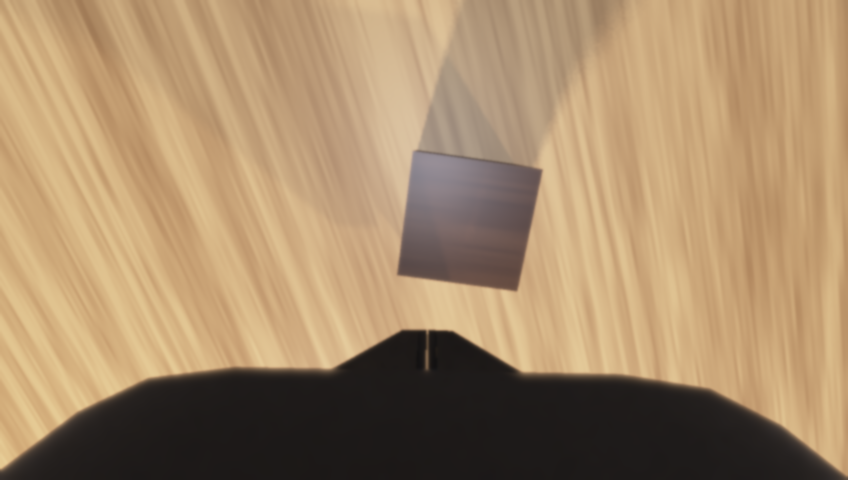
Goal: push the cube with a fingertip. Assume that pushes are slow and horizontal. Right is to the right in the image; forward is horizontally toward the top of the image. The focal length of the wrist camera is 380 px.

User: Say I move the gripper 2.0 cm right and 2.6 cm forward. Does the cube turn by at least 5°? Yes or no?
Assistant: Yes

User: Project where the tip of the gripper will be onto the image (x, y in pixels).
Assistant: (509, 243)
